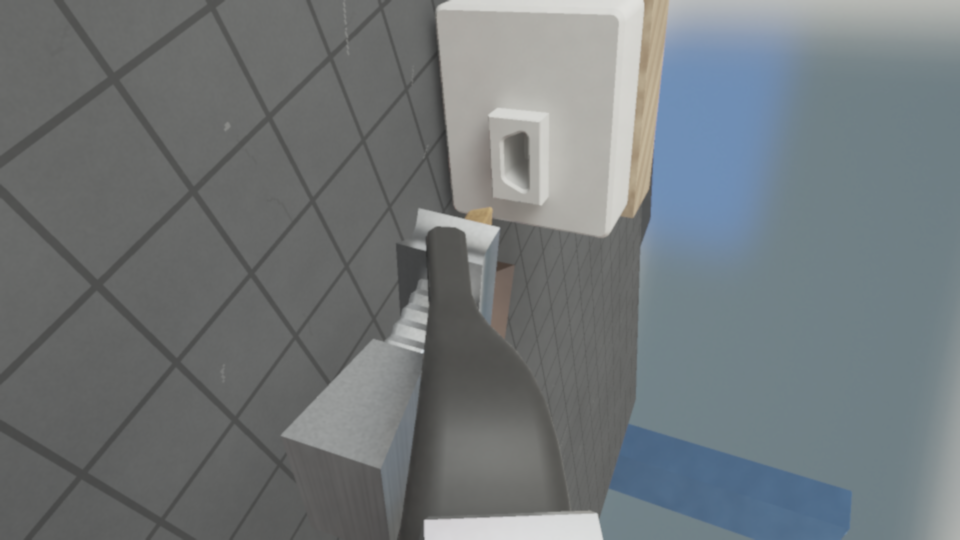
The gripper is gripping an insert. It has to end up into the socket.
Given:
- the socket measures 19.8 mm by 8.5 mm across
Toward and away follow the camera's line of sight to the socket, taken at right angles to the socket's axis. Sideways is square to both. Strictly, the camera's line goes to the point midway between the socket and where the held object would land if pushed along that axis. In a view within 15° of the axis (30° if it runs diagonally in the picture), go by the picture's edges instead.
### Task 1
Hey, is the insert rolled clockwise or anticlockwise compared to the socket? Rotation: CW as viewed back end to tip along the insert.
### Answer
Clockwise

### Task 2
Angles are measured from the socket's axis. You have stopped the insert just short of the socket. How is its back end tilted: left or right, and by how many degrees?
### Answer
Right, 11°

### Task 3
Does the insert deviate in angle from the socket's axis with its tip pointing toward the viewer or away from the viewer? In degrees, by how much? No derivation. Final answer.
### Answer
1 degree toward

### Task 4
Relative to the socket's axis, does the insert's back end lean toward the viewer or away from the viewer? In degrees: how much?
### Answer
1 degree away

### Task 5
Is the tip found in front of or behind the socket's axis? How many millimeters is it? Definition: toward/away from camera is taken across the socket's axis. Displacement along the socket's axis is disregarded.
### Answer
5.8 mm in front

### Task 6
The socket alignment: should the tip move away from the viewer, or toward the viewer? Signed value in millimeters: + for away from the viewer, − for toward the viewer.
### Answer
5.8

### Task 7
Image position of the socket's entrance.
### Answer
(514, 161)

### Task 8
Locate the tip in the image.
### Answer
(479, 230)

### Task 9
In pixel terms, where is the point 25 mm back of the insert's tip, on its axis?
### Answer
(446, 294)

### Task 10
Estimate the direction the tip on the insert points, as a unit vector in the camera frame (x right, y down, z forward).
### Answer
[0.30, -0.64, 0.70]

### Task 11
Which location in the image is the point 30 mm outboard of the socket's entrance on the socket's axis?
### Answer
(473, 202)

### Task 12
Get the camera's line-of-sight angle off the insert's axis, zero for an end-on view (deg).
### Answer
42

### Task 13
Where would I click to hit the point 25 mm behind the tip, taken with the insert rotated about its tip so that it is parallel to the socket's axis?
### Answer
(432, 281)

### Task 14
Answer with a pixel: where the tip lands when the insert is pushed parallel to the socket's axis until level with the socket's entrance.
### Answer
(540, 165)
